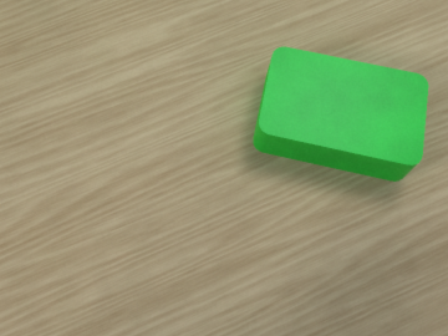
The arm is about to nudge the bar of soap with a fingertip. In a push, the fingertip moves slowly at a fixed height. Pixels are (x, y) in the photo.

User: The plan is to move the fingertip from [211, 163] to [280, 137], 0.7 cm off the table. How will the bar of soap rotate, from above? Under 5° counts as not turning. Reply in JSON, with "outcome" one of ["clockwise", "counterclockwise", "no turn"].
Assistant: {"outcome": "no turn"}
